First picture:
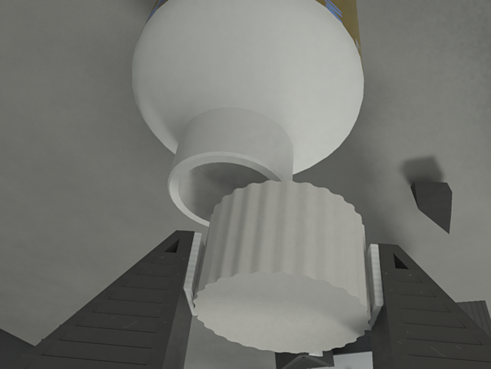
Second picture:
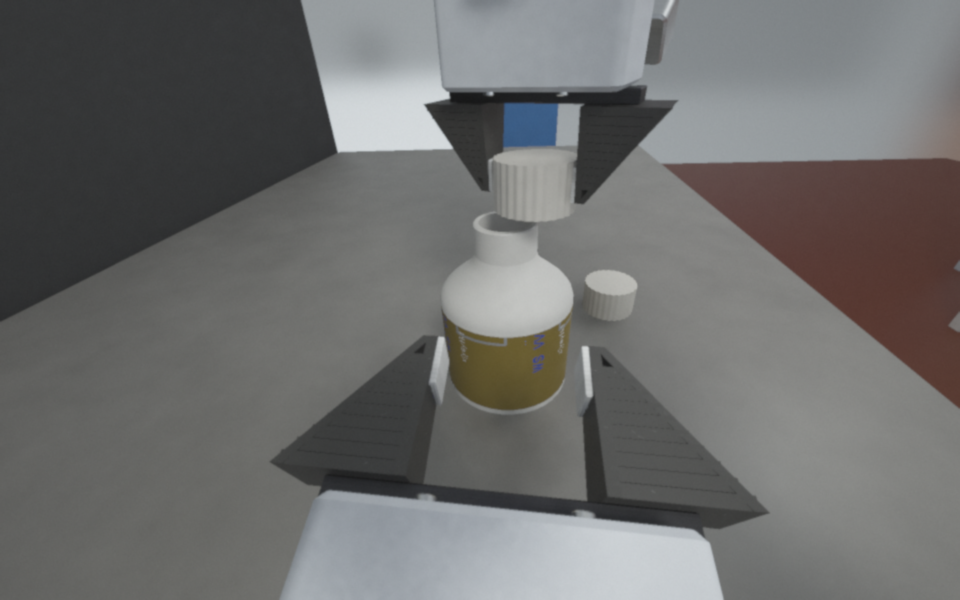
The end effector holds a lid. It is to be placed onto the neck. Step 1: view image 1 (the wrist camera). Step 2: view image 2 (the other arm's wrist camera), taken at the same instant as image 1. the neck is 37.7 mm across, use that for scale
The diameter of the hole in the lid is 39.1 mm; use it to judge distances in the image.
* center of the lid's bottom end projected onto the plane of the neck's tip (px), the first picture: (287, 202)
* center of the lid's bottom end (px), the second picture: (534, 207)
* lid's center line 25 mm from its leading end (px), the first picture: (280, 313)
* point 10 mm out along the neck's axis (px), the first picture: (224, 224)
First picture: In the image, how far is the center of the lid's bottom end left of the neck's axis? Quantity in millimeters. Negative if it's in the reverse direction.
-17.7
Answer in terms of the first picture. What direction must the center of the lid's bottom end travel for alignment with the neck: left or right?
left
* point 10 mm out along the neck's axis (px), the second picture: (505, 204)
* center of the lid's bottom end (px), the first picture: (285, 231)
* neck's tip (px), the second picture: (505, 221)
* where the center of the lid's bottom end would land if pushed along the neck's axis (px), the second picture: (533, 226)
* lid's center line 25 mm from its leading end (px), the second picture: (535, 159)
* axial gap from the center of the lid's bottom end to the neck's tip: 10.6 mm
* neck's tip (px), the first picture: (228, 197)
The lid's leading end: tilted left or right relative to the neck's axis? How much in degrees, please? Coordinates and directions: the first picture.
right, 1°
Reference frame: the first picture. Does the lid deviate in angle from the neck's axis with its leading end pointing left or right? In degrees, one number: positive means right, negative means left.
1
